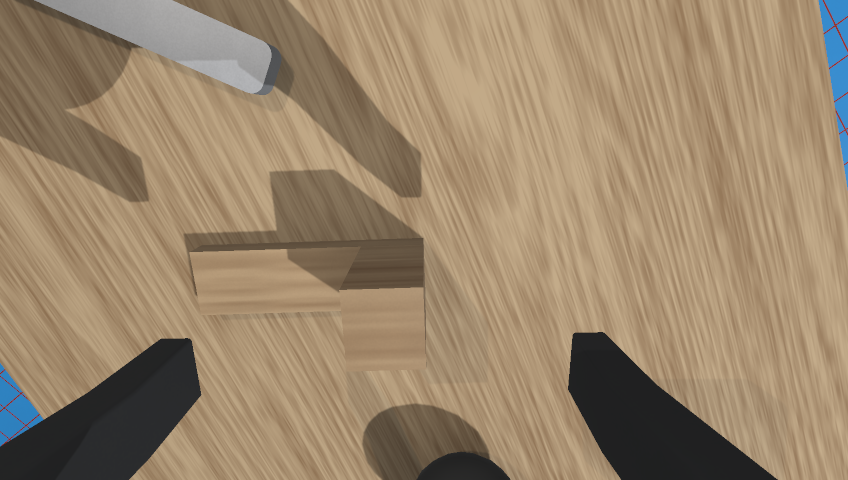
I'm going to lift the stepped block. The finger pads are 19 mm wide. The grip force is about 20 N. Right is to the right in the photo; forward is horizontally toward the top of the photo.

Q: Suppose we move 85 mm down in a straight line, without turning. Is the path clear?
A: No
